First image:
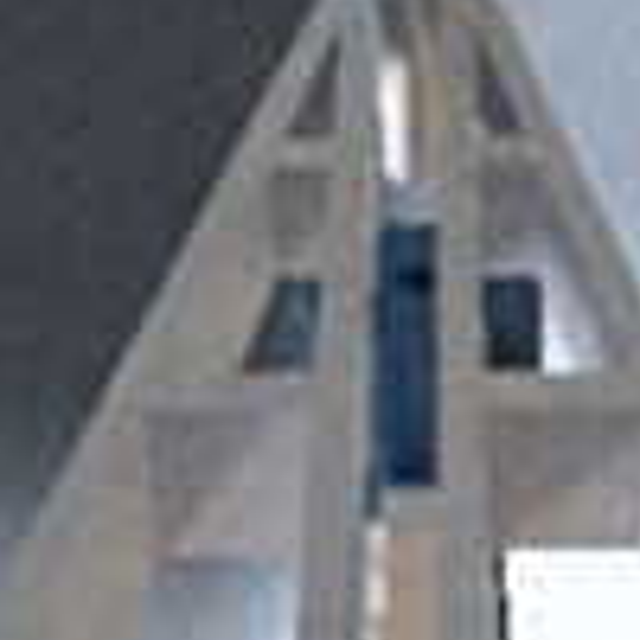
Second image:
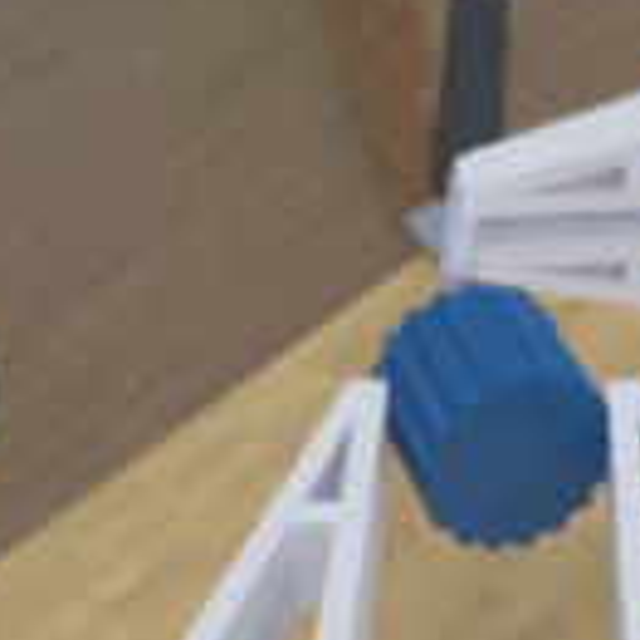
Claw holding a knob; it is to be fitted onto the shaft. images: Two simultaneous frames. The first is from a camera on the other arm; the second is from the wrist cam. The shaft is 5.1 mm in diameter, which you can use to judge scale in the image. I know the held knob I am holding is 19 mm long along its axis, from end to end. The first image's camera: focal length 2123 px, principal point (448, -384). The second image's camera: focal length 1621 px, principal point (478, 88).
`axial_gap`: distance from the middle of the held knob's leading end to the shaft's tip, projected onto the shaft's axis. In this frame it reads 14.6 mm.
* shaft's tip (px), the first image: (412, 160)
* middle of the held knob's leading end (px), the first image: (420, 278)
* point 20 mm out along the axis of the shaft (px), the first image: (415, 307)
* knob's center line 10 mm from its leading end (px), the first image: (422, 377)
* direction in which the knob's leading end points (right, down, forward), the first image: [-0.01, -0.98, -0.20]
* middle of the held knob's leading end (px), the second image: (462, 366)
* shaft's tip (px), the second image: (458, 290)
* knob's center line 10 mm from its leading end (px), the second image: (493, 417)
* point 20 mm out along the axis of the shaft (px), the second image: (451, 392)
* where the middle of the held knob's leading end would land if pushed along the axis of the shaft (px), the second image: (467, 294)
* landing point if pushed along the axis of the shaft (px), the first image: (418, 169)
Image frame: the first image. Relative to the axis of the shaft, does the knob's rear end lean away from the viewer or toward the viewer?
toward
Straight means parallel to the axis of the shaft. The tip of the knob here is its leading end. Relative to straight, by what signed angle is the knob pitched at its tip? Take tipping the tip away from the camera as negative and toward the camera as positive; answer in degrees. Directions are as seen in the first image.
-22°
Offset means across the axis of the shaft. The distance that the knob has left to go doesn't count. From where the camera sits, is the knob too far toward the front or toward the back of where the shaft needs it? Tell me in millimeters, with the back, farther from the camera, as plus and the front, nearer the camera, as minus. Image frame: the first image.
-1.1 mm
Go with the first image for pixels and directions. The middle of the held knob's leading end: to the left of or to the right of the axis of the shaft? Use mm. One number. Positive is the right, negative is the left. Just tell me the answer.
0.5
